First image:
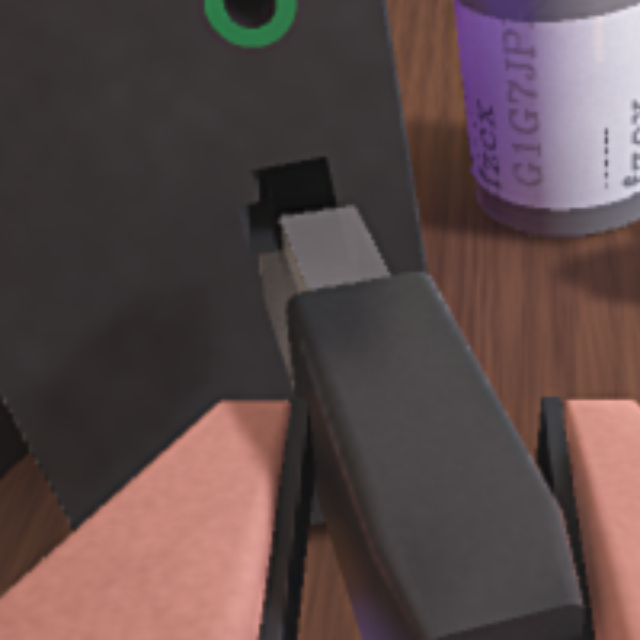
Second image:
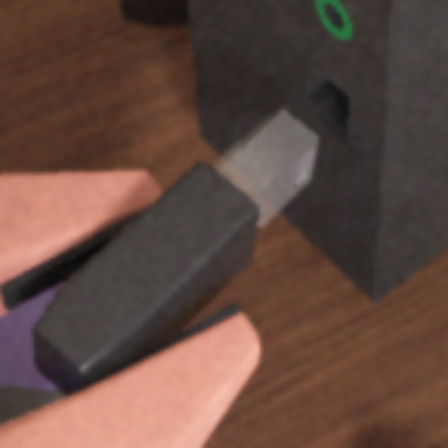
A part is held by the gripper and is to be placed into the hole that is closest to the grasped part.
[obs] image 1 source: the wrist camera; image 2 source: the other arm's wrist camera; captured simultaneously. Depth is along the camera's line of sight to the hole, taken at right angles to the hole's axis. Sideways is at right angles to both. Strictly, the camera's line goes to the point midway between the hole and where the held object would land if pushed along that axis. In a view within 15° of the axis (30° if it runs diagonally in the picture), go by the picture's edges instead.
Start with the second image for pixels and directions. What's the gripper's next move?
Tilt the part's back end 7.5° up in the image and 4.3° farther from the camera, pivoting on its leading end. Twist it 7.0° counterclockwise, as seen from its back end. Move the part 1.4 mm up in the image. Then push it straight in.
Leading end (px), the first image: (322, 267)
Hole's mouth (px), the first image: (302, 219)
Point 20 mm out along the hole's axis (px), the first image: (316, 348)
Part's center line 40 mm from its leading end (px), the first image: (461, 600)
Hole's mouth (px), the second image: (332, 108)
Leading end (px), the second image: (298, 143)
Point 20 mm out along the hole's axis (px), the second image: (225, 182)
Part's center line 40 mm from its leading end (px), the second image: (98, 332)
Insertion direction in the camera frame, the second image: [0.73, -0.49, 0.47]
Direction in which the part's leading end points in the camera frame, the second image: [0.62, -0.57, 0.54]
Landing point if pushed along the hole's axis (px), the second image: (337, 116)
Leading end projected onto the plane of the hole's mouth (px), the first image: (316, 223)
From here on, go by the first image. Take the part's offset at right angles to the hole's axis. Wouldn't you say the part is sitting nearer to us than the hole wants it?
No
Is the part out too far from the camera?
Yes
